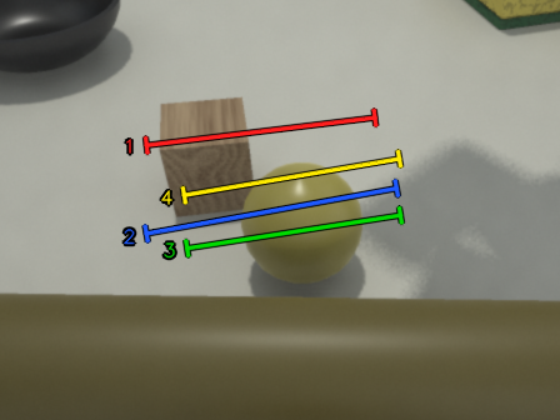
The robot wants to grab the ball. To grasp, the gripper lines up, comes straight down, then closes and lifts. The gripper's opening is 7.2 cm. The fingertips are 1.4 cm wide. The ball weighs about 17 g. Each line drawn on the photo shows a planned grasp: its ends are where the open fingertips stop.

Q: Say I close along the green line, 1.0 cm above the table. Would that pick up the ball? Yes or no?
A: Yes
